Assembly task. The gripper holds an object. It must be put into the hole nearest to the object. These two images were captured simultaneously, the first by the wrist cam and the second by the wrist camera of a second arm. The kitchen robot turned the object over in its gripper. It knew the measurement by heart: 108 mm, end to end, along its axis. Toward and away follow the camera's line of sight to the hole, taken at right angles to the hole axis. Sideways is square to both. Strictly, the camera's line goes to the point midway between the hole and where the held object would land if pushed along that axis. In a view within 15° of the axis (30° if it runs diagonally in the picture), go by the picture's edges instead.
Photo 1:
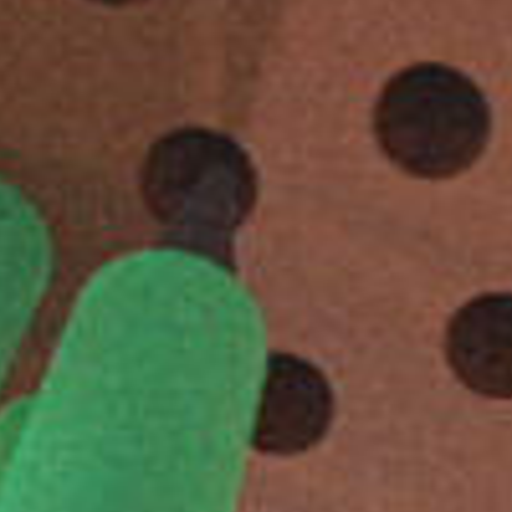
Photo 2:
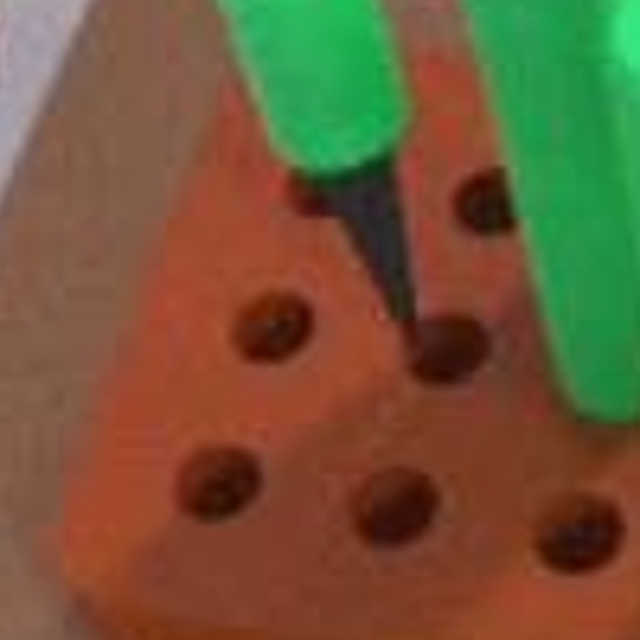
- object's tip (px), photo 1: [221, 174]
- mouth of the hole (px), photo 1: [199, 184]
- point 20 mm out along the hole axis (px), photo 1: [167, 274]
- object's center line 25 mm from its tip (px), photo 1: [184, 292]
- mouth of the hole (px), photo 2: [444, 348]
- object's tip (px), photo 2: [413, 338]
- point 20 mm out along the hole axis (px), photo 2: [405, 228]
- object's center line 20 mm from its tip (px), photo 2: [371, 214]
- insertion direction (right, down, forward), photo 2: [0.05, 0.43, 0.90]
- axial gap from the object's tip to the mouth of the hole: 2.8 mm
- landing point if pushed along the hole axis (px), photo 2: [418, 354]
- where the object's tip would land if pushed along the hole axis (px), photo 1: [225, 163]
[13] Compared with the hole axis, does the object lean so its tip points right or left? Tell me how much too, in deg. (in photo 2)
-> 0°
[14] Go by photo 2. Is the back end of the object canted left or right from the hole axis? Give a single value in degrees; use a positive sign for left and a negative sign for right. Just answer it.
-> 0
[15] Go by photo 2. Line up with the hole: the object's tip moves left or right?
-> right
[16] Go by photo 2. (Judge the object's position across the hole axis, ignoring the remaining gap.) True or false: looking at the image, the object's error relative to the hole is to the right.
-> False
